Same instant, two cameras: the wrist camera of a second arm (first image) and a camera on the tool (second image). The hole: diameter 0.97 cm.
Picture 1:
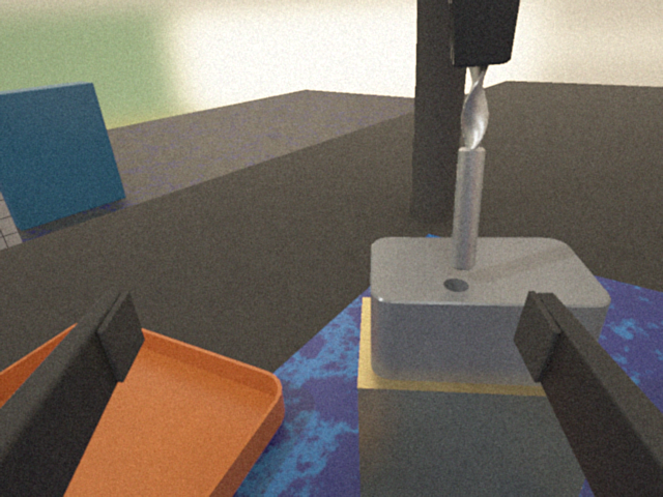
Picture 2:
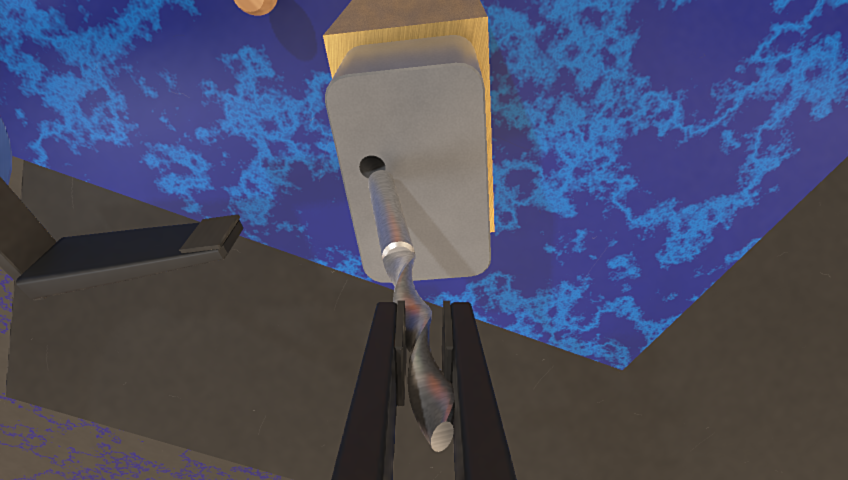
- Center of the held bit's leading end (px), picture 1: (462, 267)
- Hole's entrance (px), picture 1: (456, 285)
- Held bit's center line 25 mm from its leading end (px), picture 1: (467, 205)
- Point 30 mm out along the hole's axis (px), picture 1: (463, 216)
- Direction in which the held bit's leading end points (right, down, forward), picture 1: [0.01, 0.96, 0.28]
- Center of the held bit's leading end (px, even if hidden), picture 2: (380, 180)
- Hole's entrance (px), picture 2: (372, 167)
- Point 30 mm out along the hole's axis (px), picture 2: (362, 210)
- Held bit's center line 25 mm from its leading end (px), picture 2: (389, 217)
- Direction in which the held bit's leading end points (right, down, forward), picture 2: [-0.18, -0.56, 0.81]
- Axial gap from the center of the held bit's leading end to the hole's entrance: 6.3 mm
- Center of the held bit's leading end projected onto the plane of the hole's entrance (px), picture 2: (382, 172)
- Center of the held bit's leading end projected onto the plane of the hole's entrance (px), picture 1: (460, 280)

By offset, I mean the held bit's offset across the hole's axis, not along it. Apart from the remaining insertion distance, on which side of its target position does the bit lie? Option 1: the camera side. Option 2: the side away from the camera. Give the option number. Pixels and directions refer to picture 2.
2

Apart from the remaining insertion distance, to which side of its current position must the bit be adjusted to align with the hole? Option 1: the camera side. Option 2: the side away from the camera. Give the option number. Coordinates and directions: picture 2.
1

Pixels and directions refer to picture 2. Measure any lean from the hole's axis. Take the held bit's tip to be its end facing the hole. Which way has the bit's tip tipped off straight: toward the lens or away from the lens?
Away from the lens, by 3°.

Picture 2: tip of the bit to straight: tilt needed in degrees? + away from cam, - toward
-3°

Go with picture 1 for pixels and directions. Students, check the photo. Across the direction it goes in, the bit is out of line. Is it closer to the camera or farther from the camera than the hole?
Farther

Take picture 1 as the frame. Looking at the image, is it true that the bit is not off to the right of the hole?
No

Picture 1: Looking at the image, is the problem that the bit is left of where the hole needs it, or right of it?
It's right of it.
